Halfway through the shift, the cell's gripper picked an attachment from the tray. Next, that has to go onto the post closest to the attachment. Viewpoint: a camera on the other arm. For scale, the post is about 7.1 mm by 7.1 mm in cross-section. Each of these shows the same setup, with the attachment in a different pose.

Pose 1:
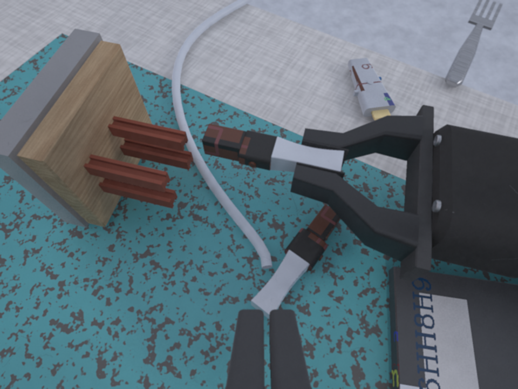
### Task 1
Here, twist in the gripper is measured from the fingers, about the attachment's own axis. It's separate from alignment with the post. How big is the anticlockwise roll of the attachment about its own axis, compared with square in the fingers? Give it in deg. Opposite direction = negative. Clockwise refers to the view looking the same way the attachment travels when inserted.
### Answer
0

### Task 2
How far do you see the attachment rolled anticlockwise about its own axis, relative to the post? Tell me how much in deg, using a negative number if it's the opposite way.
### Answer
0

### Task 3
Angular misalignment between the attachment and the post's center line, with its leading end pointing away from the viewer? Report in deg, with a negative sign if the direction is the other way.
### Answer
0
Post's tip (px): (184, 141)

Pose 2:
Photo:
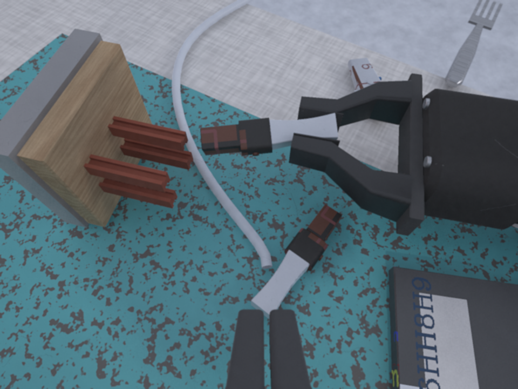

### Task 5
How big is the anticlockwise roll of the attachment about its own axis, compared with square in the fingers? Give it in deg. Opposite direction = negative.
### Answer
22

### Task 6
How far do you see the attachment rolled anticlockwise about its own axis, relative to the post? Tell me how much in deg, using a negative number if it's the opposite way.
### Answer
21

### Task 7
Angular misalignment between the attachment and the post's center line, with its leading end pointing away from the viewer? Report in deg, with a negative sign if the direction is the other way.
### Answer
-9
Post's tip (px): (184, 141)
